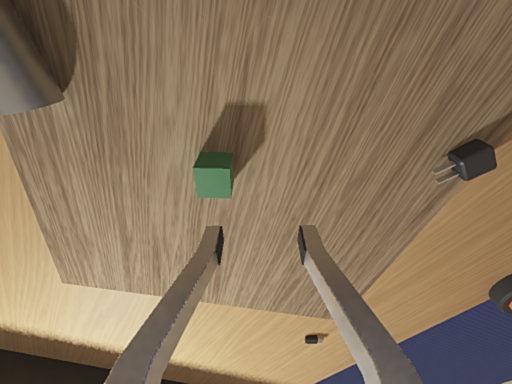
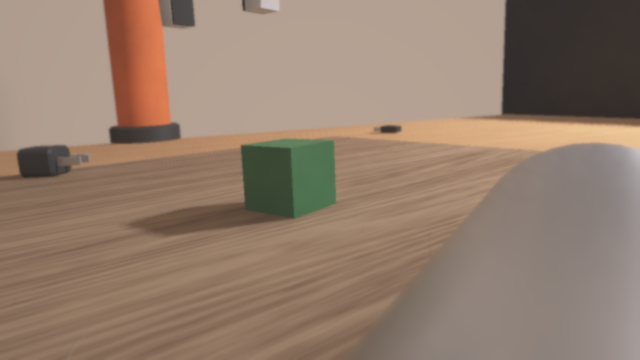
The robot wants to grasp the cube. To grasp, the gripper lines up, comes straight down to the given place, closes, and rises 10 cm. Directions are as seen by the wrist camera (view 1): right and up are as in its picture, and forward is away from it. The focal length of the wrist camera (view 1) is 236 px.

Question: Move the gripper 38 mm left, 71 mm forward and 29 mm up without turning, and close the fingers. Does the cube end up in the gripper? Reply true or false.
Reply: true
